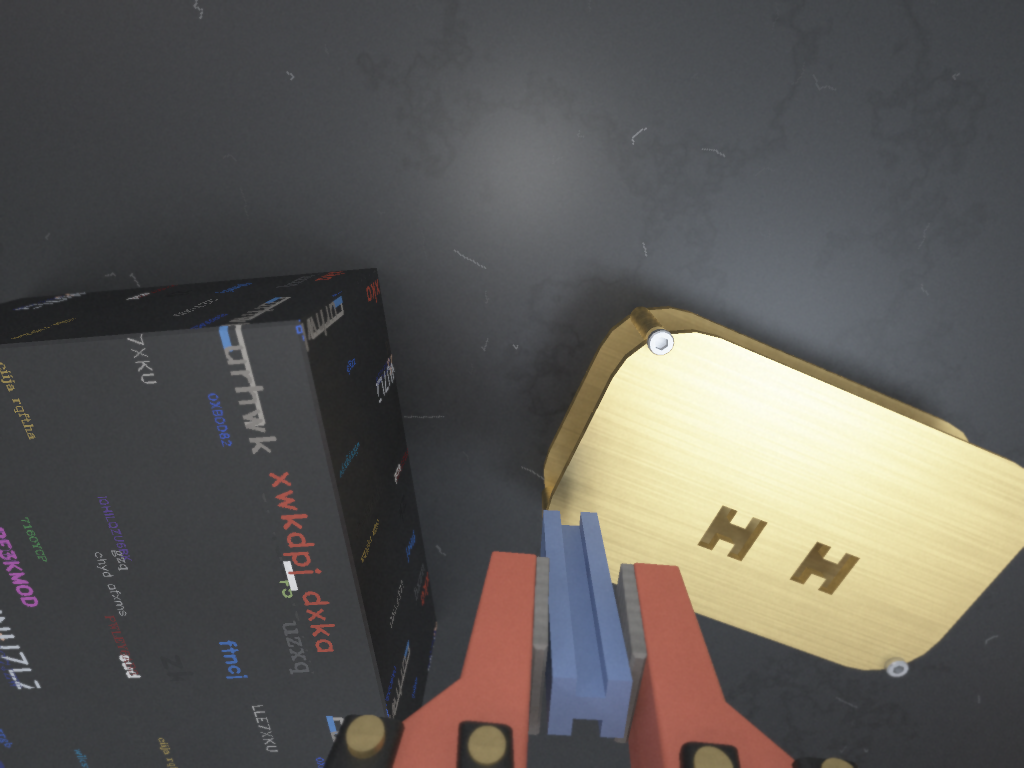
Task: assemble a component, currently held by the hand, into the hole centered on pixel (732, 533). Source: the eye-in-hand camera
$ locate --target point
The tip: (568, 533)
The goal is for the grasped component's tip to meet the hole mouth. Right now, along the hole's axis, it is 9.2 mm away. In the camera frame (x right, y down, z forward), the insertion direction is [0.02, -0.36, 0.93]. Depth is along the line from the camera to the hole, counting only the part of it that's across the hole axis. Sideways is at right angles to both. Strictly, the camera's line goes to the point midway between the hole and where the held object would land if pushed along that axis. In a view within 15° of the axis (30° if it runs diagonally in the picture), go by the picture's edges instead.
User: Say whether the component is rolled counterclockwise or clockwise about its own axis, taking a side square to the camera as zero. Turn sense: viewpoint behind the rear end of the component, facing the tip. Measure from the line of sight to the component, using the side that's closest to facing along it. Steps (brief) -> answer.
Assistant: Across its tip, its midline runs from (541, 532) to (594, 535)
Square to the camera, that would run from (542, 536) to (594, 531)
So it's rolled about 10° clockwise
So: Clockwise

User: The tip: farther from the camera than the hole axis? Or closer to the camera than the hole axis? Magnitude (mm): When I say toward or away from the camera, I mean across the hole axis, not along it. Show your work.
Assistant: Tip at (568, 533), hole at (732, 533)
Gap along the axis ≈ 9.2 mm
Pushed straight in, it lands at (565, 511)
Its miss has a component of 70.3 px closer to the camera
Scale that way ≈ 3.53 px/mm
Offset = 70.3 / 3.53 = 19.9 mm
So: Closer, 19.9 mm

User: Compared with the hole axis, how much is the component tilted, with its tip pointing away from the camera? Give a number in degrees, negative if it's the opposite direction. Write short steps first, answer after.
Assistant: If it were straight, the component would be seen about 35° from end-on
It's seen about 35° from end-on
Its rear end leans 35 - 35 = 0°
So: 0

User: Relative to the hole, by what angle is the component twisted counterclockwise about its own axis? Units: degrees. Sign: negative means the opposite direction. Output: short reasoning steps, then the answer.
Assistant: Across its tip, its midline runs from (541, 532) to (594, 535)
Matched to the hole, that would run from (544, 525) to (592, 542)
So it's rolled about 20° counterclockwise
So: 20

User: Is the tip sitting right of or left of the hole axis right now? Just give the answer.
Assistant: Left

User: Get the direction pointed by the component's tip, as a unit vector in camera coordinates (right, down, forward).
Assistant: [0.02, -0.36, 0.93]

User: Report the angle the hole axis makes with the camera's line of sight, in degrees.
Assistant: 39 degrees

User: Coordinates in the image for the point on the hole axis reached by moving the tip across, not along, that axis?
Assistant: (745, 557)

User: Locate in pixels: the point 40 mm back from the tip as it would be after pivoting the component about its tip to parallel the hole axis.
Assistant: (585, 682)

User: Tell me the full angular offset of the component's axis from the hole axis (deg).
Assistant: 0 degrees
